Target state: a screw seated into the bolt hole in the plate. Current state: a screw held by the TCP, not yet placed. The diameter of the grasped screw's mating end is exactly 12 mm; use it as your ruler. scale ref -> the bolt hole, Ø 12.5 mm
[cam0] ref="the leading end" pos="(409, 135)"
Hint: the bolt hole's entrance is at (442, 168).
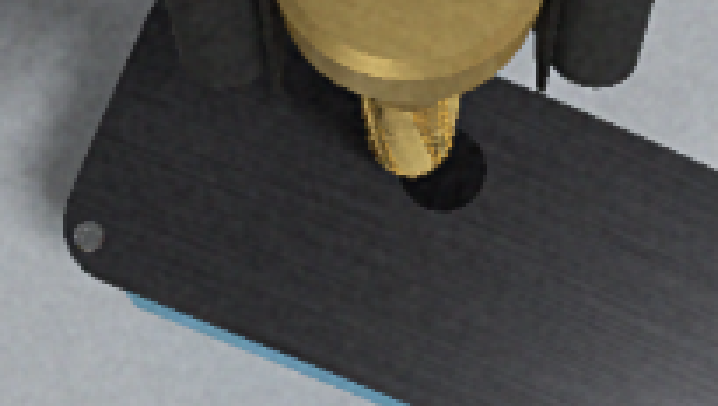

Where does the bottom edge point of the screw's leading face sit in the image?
(409, 175)
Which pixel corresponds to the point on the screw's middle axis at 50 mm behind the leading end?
(409, 34)
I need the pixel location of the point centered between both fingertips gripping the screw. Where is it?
(409, 17)
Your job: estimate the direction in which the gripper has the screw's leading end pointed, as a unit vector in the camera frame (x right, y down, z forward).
[0.00, -0.09, 1.00]
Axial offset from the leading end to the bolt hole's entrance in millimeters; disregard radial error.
Can't tell exactly from nearly end-on: about 0 to 9 mm. A look from the side would help.
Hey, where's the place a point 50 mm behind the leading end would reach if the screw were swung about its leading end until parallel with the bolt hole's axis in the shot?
(410, 34)
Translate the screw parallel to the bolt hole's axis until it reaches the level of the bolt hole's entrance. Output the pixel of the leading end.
(409, 140)
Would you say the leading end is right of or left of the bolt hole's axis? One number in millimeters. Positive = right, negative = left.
-5
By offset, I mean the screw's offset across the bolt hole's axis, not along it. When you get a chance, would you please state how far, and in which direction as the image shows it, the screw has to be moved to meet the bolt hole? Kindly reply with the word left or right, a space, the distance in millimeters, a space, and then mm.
right 5 mm
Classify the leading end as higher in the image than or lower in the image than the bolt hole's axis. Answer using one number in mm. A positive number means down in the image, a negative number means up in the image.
-4
